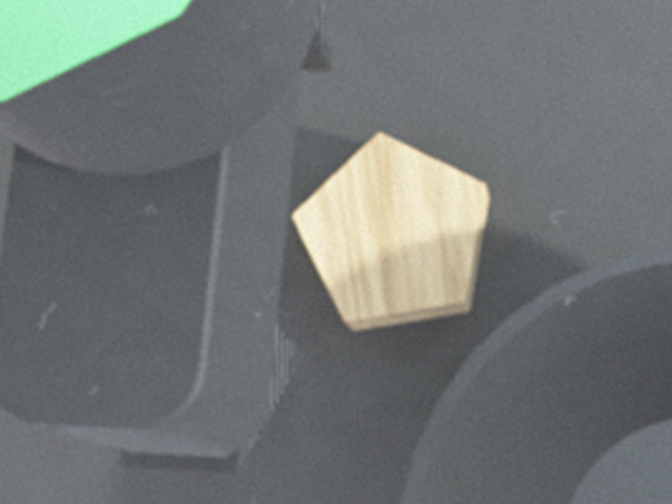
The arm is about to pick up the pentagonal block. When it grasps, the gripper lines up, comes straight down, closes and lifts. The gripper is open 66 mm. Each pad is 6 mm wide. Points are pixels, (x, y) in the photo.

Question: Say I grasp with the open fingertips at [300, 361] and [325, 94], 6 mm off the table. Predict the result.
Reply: A finger catches its edge, and pushes it aside.
